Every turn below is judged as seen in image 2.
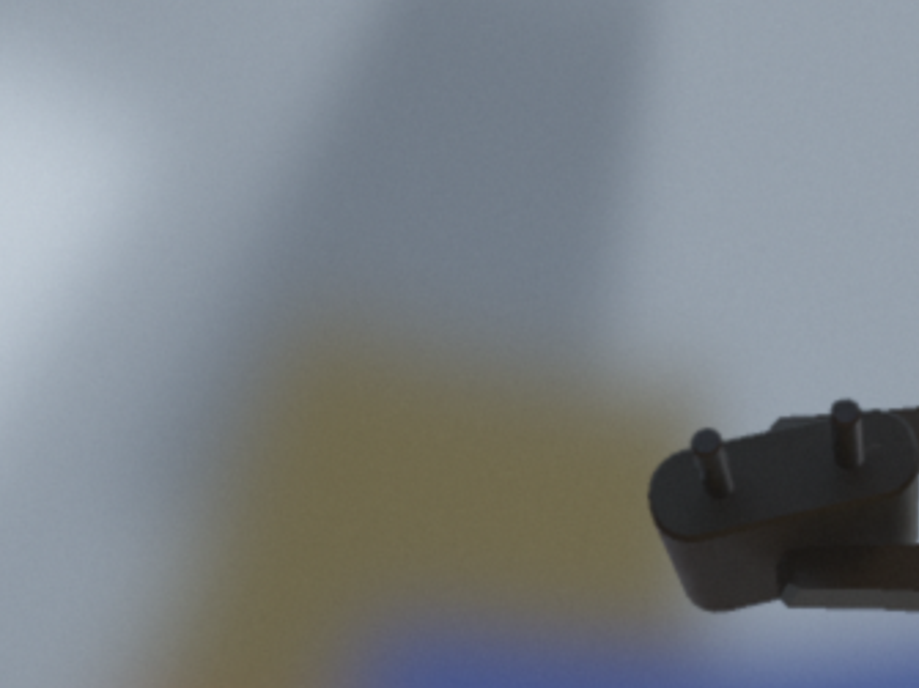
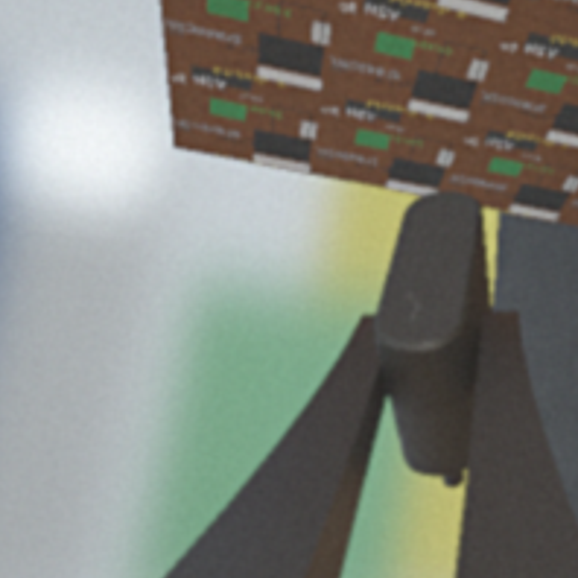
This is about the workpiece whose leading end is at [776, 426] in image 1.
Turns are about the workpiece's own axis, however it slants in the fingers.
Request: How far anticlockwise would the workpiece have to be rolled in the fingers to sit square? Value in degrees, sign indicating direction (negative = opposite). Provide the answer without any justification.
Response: 4
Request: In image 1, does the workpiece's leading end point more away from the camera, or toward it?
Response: Toward
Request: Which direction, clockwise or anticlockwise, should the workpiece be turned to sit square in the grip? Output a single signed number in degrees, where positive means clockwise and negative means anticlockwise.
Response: -4
